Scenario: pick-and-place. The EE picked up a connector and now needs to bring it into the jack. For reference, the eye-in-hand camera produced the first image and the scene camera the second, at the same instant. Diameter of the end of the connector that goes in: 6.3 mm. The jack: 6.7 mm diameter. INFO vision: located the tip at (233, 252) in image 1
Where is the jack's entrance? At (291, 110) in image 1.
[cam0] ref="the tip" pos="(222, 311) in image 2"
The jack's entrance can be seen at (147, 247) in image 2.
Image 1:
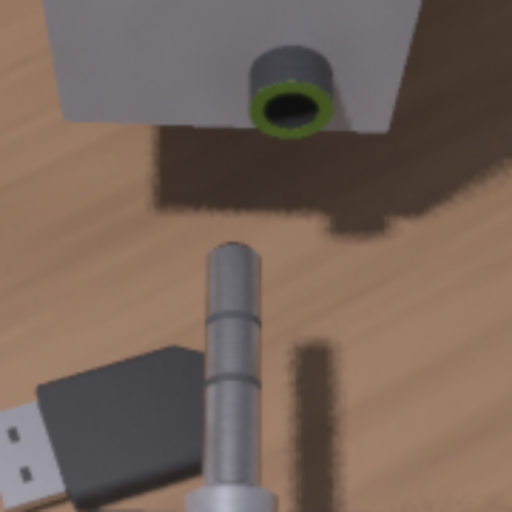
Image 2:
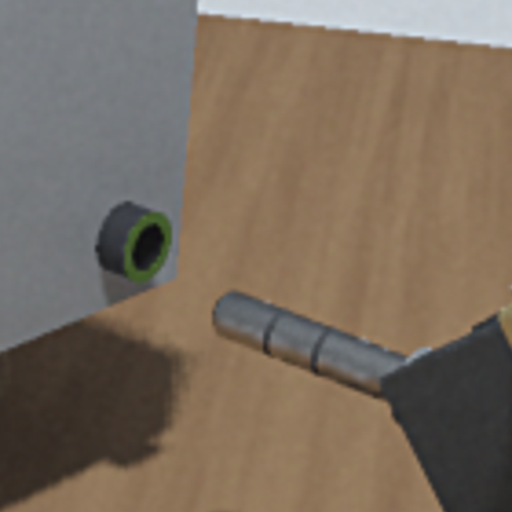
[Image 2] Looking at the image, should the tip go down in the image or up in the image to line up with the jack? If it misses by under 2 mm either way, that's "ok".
up

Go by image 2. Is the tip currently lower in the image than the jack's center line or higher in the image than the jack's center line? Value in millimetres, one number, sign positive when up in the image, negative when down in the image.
-4.3

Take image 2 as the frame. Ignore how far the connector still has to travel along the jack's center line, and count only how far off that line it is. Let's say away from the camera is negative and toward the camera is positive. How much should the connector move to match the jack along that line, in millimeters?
-5.2 mm

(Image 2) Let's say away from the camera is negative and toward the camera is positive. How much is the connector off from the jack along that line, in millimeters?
+5.2 mm

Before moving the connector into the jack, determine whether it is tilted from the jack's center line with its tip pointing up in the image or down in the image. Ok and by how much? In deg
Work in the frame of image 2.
0°

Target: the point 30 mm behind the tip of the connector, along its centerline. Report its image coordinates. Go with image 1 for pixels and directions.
(231, 500)

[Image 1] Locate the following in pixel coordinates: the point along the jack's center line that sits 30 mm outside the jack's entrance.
(292, 342)

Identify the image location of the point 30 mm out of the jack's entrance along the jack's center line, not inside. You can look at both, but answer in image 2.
(327, 316)

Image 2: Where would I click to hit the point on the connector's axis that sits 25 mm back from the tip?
(381, 373)

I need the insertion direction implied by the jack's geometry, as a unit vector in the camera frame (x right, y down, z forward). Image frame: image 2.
[-0.78, -0.29, 0.55]

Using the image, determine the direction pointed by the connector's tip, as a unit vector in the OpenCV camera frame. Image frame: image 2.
[-0.78, -0.29, 0.55]

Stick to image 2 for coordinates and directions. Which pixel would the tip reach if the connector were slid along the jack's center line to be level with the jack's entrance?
(115, 269)

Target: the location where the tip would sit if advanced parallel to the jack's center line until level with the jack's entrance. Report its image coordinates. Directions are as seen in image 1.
(234, 116)

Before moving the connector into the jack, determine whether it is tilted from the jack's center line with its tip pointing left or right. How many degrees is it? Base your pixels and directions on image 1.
0°

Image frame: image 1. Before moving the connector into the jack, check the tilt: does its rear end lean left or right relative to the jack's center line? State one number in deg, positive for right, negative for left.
0
